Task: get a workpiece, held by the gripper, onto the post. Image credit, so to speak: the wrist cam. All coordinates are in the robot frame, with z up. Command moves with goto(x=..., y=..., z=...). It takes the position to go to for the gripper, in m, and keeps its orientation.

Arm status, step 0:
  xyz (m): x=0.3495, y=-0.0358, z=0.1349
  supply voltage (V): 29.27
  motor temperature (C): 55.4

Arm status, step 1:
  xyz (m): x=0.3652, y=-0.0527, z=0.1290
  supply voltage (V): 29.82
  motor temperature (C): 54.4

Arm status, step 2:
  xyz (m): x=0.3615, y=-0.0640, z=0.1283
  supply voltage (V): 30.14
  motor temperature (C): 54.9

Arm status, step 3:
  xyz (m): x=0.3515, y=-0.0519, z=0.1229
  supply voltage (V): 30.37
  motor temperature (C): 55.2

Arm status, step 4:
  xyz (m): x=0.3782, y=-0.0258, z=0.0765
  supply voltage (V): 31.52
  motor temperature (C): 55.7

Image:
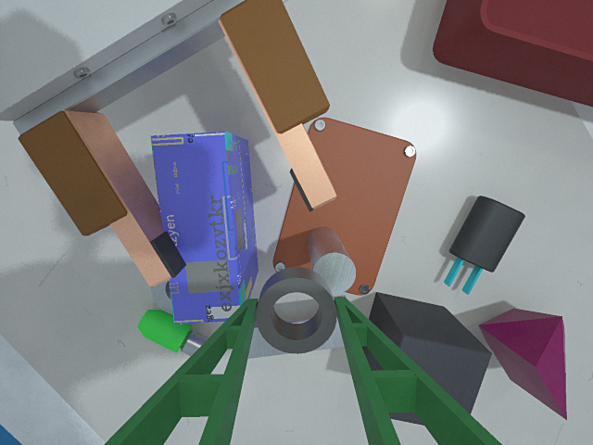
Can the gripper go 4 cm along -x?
goto(x=0.3382, y=-0.0258, z=0.0765)
